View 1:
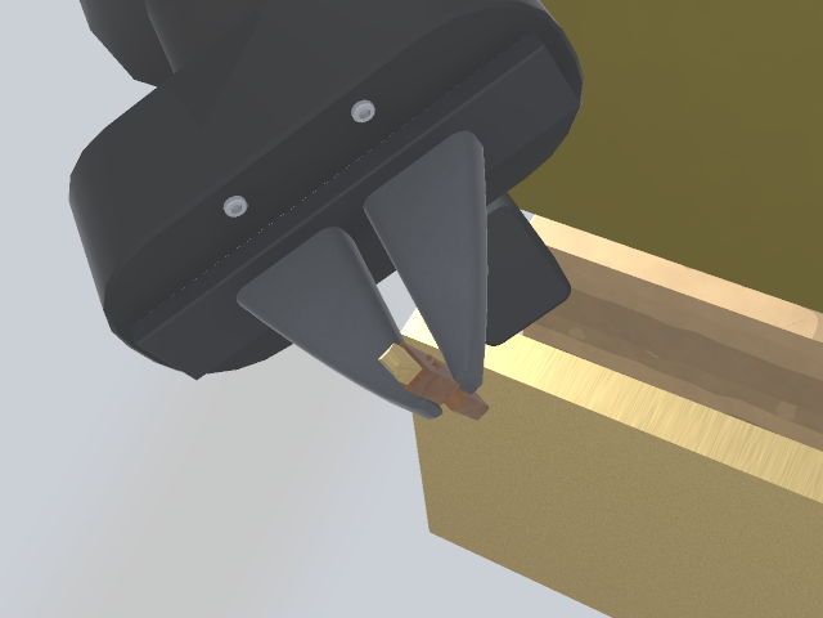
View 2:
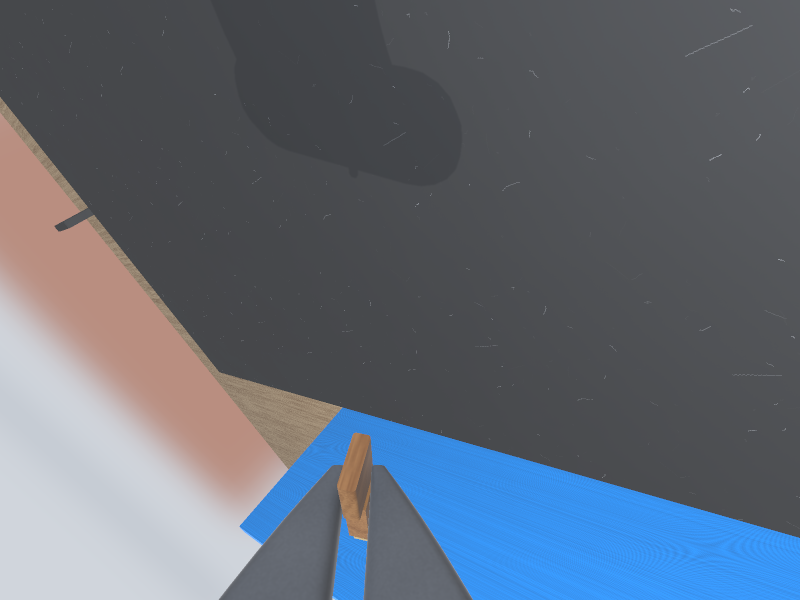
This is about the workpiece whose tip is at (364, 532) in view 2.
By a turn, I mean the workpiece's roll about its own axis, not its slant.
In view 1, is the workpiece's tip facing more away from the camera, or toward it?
toward
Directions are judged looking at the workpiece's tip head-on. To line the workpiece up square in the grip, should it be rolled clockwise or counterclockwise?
clockwise
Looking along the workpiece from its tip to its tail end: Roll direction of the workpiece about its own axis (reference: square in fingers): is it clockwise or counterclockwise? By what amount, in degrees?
12 deg counterclockwise
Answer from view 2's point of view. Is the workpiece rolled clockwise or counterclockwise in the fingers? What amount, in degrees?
12 deg clockwise
